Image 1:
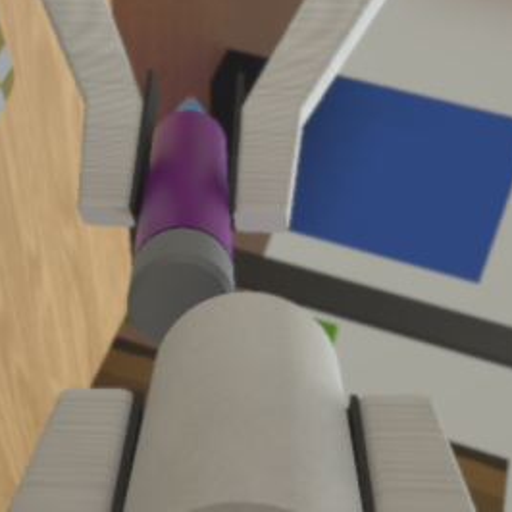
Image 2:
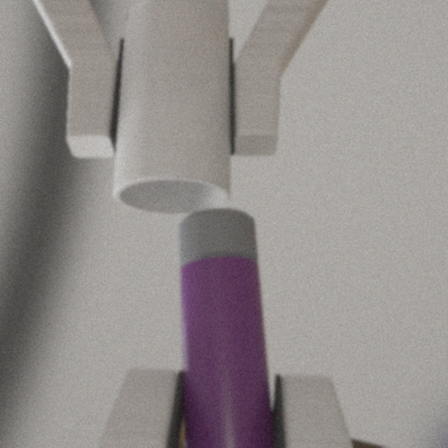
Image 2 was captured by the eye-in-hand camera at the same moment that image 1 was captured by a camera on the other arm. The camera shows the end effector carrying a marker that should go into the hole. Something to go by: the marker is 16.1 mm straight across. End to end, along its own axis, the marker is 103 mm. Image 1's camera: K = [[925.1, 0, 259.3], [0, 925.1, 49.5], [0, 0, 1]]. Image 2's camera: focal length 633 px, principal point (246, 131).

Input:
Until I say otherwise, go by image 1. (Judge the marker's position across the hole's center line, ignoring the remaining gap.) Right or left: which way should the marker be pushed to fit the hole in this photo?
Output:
It should be pushed to the right.

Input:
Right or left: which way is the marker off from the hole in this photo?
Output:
It's off to the left.

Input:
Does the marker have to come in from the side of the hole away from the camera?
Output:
No

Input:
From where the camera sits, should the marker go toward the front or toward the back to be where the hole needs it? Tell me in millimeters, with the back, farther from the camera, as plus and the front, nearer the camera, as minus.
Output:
+6.2 mm

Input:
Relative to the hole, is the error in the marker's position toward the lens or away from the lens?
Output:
Toward the lens

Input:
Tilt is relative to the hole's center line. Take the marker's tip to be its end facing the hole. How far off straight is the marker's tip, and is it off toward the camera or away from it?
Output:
4°, away from the camera

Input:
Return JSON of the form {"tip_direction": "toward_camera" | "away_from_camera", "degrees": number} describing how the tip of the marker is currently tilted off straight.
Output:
{"tip_direction": "away_from_camera", "degrees": 4}

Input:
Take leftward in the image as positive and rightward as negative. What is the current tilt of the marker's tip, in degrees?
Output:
-4°

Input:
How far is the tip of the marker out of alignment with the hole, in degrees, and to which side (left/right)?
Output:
4 degrees, right
